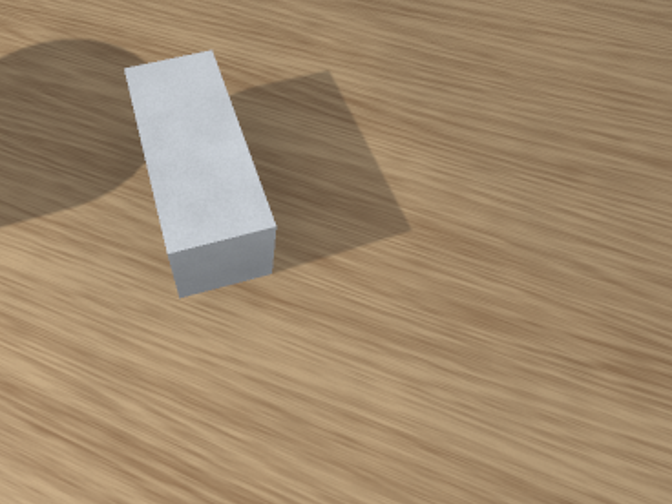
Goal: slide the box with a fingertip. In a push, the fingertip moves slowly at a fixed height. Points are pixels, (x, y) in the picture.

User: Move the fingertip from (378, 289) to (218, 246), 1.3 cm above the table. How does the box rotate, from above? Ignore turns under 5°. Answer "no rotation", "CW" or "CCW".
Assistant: CW
